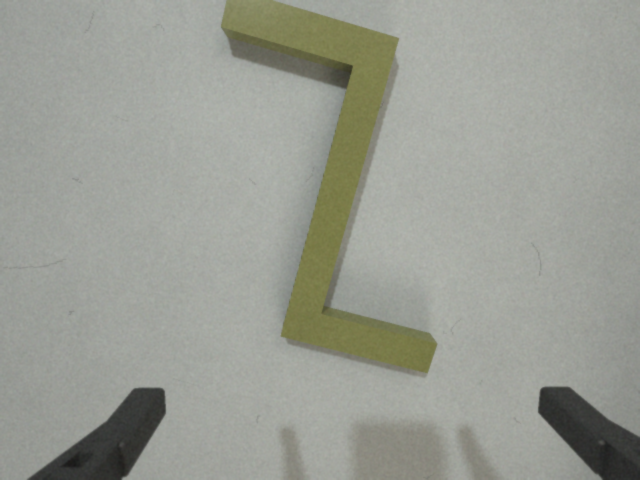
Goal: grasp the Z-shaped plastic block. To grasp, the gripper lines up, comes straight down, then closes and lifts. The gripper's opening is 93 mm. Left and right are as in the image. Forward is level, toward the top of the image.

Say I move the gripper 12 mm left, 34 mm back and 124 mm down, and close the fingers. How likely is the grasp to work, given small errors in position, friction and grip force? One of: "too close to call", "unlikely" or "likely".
unlikely

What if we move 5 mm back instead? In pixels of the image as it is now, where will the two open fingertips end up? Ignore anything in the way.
[167, 418] and [536, 416]
